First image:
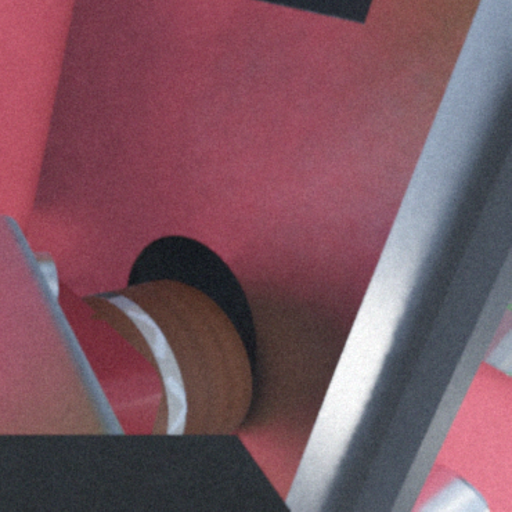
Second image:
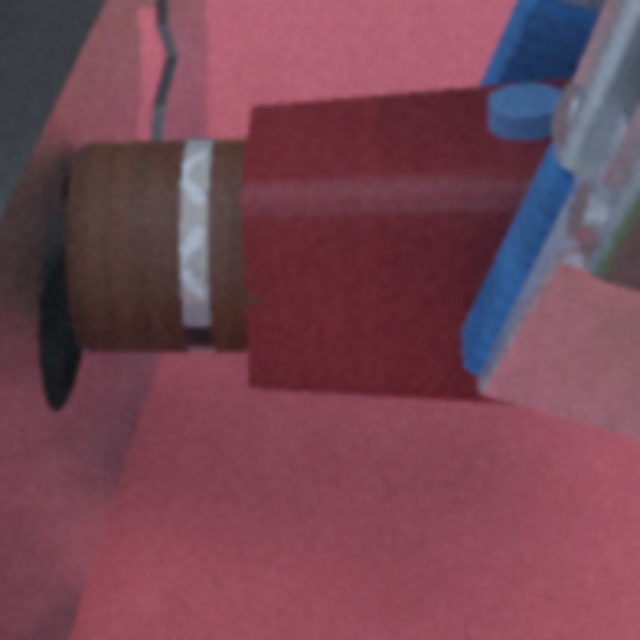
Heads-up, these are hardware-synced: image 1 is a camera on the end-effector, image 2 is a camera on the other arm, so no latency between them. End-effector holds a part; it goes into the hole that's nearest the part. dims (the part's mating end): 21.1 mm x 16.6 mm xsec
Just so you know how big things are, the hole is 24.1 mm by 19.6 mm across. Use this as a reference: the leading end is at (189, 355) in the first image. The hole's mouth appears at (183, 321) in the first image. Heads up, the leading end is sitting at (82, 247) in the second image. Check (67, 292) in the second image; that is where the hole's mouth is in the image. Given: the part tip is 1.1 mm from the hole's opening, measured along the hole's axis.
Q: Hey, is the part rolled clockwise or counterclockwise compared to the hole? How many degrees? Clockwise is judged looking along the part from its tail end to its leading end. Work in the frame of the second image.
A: Clockwise, 2°
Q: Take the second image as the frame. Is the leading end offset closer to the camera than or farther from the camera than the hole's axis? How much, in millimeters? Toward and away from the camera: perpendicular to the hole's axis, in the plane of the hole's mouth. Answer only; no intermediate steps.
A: Farther, 0.8 mm
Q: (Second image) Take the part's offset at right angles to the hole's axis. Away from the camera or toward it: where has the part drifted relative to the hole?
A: Away from it
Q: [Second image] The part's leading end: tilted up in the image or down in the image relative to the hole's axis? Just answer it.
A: Down
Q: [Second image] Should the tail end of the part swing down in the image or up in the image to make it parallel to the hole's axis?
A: Down
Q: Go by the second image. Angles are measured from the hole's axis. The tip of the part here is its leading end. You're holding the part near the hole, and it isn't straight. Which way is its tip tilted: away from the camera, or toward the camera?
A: toward
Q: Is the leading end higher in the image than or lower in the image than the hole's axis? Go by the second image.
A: Higher
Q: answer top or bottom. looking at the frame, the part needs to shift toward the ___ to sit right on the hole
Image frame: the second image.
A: bottom
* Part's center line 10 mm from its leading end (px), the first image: (129, 371)
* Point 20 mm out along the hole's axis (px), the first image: (61, 335)
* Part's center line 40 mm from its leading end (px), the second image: (491, 242)
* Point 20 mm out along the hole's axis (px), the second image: (266, 308)
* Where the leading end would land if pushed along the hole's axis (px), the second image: (72, 247)
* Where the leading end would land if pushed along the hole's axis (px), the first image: (195, 354)
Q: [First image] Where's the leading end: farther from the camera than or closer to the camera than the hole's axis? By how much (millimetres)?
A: Closer, 0.6 mm
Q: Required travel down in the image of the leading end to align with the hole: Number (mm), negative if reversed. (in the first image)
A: -4.6
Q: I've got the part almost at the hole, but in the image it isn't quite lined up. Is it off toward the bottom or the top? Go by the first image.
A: bottom
